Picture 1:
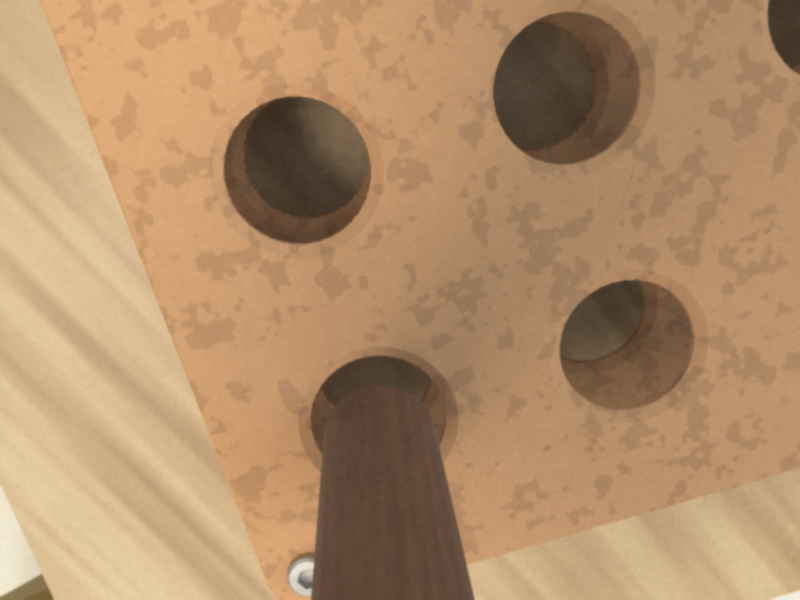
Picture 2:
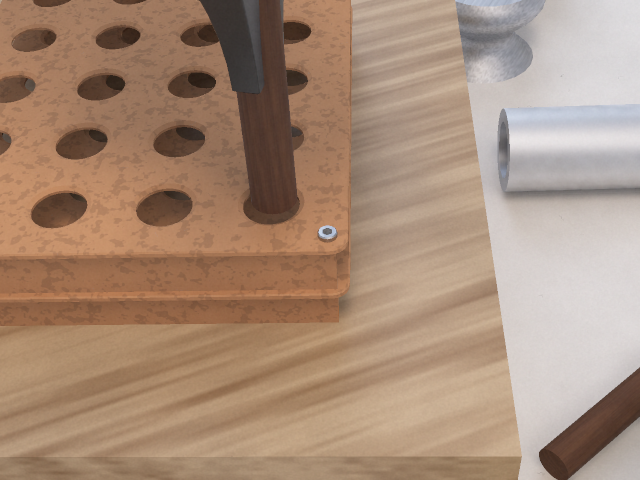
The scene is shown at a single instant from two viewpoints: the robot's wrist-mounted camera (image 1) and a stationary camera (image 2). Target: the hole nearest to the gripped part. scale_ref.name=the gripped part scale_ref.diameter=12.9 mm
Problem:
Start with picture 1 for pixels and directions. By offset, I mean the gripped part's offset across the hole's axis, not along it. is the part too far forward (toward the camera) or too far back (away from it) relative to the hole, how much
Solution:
too far back, 1 mm
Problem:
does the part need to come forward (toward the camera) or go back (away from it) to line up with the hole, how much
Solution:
forward, 1 mm
